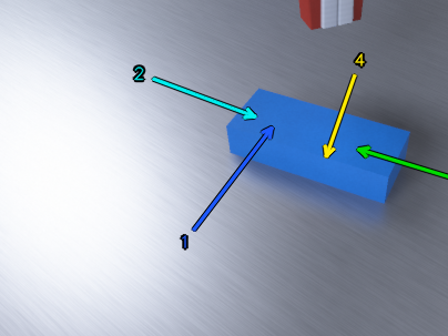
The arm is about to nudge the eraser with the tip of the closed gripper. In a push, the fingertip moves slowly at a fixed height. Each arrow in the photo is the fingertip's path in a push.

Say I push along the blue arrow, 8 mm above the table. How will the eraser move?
It slides, and turns clockwise by about 35° (seen from above).

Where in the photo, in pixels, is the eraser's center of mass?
[317, 142]

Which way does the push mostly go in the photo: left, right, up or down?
up

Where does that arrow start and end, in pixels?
From [194, 229] to [271, 127]
